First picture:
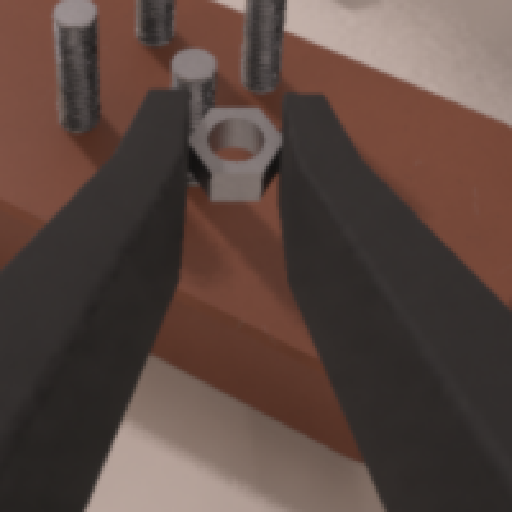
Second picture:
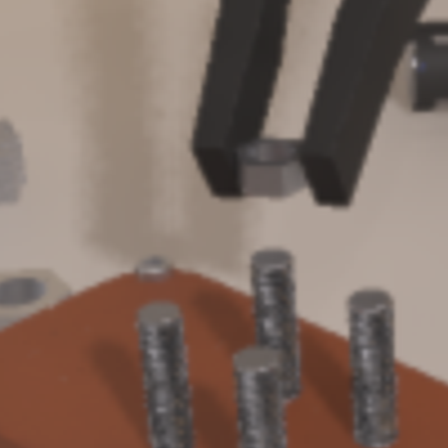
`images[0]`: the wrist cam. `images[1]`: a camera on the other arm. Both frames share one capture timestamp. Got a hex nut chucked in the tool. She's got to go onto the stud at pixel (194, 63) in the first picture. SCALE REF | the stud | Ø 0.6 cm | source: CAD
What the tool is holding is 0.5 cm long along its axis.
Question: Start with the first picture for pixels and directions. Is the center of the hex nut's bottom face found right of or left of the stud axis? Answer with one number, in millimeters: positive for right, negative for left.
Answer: 5

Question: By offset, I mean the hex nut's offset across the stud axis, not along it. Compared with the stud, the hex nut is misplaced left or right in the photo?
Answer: Right

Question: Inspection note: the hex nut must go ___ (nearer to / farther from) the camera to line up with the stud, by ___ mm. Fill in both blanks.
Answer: Farther from, 18 mm

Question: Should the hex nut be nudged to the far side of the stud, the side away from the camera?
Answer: Yes

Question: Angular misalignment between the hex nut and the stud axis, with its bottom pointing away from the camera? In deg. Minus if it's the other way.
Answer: 0
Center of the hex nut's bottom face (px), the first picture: [234, 168]
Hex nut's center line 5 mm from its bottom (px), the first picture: [236, 140]
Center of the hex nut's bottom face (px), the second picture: [274, 184]
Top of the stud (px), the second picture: [271, 257]
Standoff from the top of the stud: 2 mm
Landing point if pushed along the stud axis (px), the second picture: [275, 196]
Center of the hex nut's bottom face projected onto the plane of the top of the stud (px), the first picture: [233, 179]
